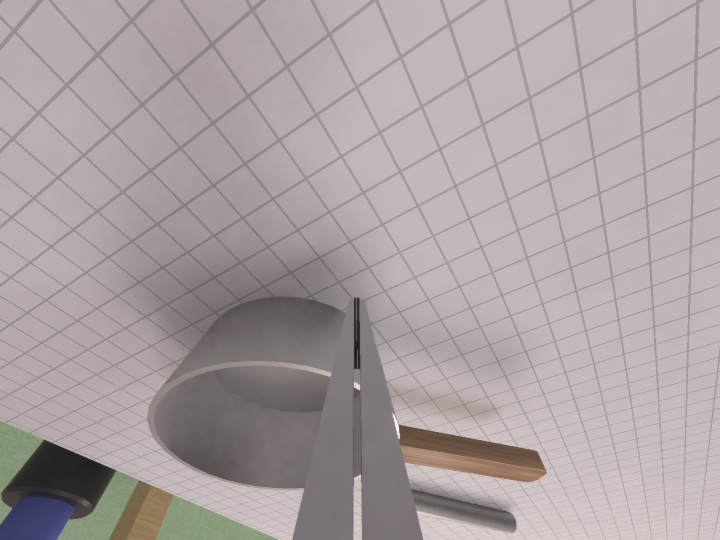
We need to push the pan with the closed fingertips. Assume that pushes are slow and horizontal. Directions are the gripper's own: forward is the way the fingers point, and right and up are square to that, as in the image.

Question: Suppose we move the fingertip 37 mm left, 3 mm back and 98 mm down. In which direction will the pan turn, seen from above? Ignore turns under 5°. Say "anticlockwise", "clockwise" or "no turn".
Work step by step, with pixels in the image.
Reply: The push goes from (356, 307) to (299, 424).
In the image, it goes mostly down.
The center of mass is at (299, 389). Projected to the push's height, it's at (292, 430).
The push's line passes through the center of mass.
Pushing down, through the center of mass, slides it with almost no turn.
Answer: no turn
